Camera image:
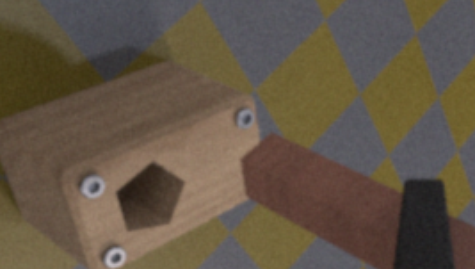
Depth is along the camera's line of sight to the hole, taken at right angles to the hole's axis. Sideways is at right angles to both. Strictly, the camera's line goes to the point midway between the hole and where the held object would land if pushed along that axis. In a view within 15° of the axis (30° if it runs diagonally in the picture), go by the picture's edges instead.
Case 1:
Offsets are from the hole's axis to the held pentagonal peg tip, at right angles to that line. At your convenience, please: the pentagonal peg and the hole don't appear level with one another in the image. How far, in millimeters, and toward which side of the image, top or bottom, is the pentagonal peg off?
Toward the top, 20.5 mm

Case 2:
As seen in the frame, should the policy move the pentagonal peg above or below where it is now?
Below

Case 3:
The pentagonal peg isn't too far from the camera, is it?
Yes, it is.
